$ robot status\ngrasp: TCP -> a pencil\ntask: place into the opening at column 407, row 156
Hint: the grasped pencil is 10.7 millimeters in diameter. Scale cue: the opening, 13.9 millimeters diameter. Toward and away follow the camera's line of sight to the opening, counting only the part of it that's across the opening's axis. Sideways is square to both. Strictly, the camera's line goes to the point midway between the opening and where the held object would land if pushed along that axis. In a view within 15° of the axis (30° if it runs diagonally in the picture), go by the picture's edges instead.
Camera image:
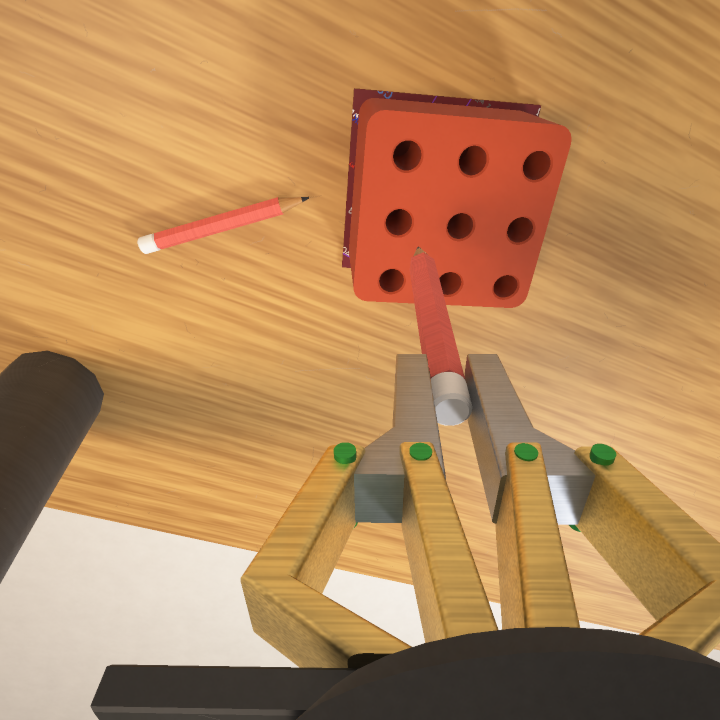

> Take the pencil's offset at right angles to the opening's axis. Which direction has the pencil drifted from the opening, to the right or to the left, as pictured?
It has drifted to the left.

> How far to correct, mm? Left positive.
-16 mm

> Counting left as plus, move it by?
-16 mm

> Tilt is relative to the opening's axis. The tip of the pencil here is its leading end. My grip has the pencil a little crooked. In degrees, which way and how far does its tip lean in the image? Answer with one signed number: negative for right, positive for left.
-5°

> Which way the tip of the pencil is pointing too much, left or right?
It points too much to the right.

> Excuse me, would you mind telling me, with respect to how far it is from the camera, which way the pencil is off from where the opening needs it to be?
Too far from the camera

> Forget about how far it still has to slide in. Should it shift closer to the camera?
Yes

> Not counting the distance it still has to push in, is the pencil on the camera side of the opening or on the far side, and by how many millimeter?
On the far side, 23 mm.
